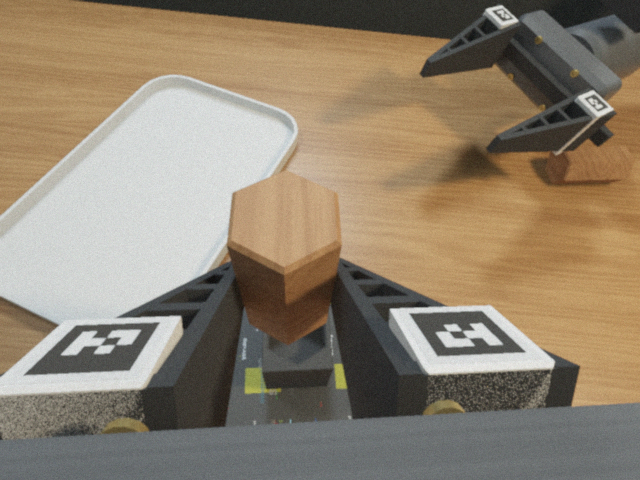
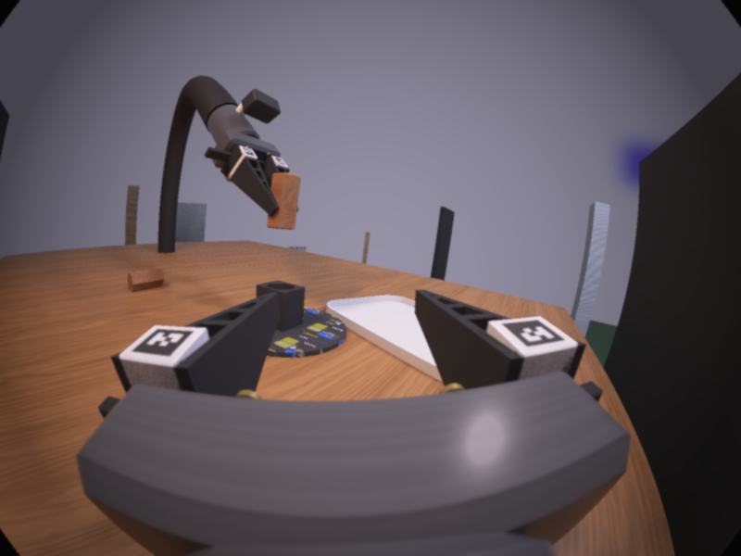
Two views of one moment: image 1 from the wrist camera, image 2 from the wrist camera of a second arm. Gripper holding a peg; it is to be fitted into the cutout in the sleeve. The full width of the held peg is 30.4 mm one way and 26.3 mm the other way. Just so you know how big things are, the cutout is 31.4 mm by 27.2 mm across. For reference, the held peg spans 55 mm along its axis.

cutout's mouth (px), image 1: (296,331)
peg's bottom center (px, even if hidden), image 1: (288,303)
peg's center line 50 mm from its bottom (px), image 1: (285,225)
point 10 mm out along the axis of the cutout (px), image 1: (296,324)
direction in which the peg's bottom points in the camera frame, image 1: [-0.06, 0.52, 0.85]
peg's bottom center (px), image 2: (280,228)
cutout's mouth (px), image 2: (280,285)
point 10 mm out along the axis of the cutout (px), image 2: (281,276)
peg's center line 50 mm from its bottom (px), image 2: (286,179)
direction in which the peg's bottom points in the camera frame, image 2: [-0.13, 0.98, 0.18]
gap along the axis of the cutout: 56.9 mm
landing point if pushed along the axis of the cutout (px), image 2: (276,283)
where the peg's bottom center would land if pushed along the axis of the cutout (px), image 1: (289,349)
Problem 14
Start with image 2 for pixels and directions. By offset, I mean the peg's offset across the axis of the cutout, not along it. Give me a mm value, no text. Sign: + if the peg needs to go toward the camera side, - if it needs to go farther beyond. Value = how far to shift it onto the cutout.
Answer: 8.8
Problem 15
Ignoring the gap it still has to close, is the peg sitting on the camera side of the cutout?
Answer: No
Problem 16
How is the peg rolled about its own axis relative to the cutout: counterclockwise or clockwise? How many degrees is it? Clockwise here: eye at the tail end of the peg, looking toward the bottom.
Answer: clockwise, 1 degree
